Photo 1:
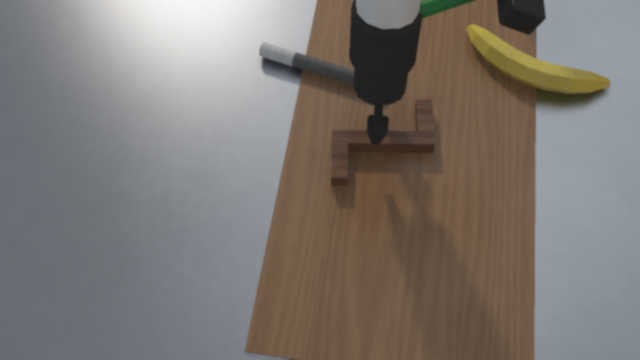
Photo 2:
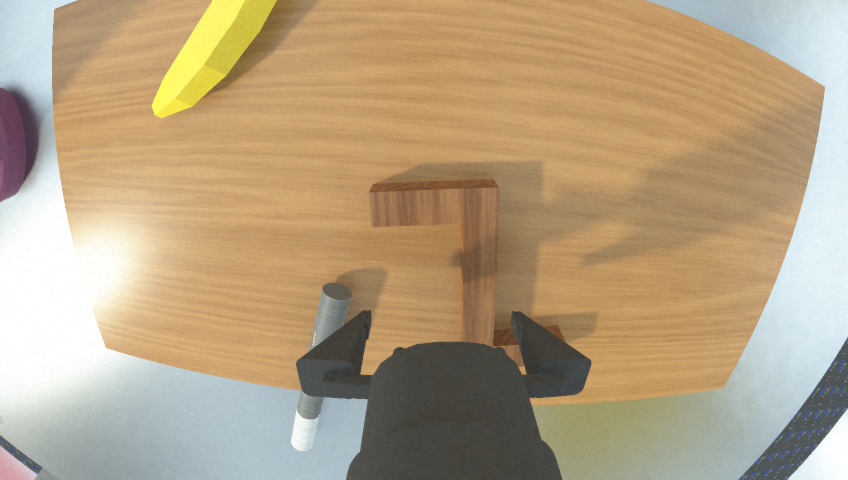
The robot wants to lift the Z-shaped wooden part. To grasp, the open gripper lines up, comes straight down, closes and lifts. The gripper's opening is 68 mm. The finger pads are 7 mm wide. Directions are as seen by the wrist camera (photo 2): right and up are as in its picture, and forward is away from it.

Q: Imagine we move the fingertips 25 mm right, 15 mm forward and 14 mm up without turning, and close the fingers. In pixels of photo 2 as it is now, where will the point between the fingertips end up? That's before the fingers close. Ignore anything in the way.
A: (487, 283)

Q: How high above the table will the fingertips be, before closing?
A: 8 mm

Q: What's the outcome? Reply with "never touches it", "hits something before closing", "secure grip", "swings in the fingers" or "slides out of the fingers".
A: secure grip

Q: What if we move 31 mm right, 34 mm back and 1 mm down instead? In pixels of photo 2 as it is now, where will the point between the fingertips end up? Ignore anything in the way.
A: (523, 334)

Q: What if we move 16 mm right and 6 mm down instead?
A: (473, 328)

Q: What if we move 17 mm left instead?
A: (405, 317)
